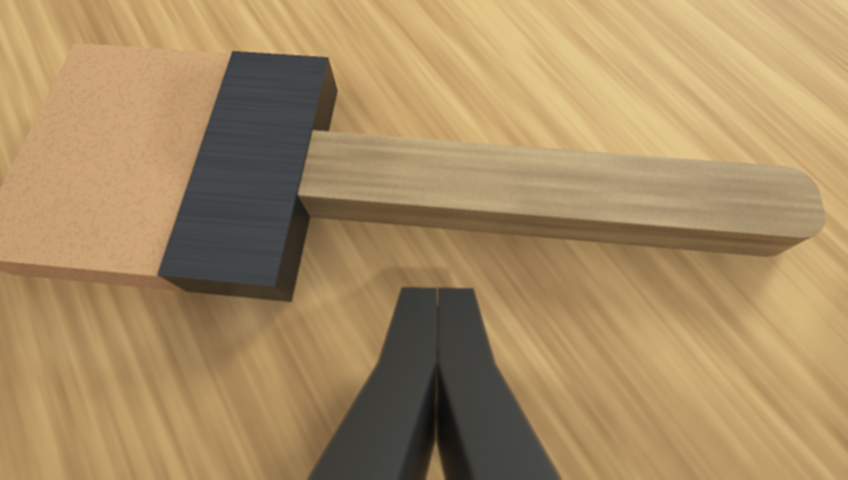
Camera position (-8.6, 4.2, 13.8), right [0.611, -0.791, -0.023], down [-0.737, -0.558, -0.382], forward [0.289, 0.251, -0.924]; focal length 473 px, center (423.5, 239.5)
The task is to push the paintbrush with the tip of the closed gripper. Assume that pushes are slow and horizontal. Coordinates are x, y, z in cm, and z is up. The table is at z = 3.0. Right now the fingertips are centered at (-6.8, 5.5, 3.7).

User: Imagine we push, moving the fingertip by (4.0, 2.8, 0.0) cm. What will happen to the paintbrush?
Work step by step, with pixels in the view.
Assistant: The push goes from (437, 324) to (443, 136).
In the view, it goes mostly up.
The center of mass is at (304, 173).
The push's line passes right of the center of mass.
Pushing up, right of the center of mass, turns it counterclockwise.
Answer: It slides, and turns counterclockwise by about 20° (seen from above).

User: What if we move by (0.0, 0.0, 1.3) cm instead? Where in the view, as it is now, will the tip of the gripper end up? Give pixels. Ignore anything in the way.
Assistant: (437, 309)

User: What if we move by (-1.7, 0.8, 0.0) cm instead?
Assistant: (355, 365)
